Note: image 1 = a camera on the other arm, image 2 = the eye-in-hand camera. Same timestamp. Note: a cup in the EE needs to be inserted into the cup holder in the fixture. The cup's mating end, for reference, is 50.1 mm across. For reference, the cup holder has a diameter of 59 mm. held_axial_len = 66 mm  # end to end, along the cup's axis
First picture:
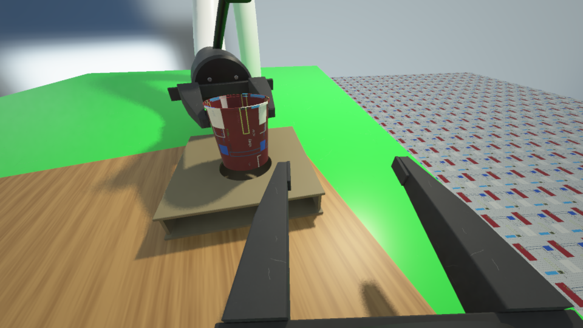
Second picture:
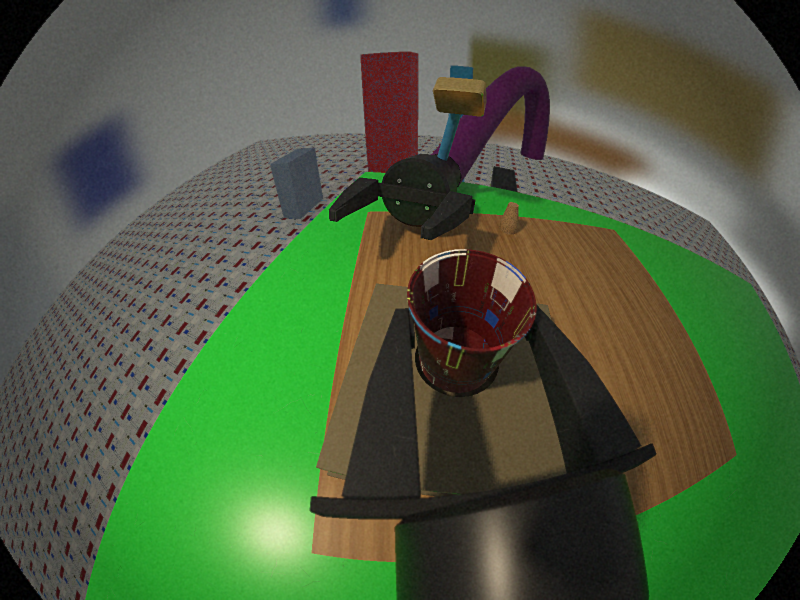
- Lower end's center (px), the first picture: [246, 159]
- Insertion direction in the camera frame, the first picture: [0.02, 0.82, 0.57]
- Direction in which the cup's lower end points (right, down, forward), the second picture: [0.05, 0.60, 0.80]
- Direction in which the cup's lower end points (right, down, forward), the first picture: [0.02, 0.87, 0.49]
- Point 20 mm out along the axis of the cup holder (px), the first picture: [243, 149]
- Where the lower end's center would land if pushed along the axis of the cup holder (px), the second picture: [456, 361]
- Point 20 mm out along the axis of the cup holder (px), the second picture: [462, 340]
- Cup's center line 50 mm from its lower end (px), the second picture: [468, 312]
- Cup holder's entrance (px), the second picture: [457, 358]
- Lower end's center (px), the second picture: [457, 357]

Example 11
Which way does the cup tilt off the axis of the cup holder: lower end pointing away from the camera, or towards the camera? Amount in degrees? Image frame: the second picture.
Away, 5 degrees

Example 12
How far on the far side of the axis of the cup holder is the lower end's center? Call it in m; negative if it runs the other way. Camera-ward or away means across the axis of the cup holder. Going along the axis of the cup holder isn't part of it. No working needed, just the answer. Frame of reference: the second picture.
-0.0030
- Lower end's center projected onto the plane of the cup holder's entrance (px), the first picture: [246, 162]
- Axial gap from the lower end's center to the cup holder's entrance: 0.0047 m
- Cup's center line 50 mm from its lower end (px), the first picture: [239, 116]
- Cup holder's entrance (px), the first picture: [245, 164]
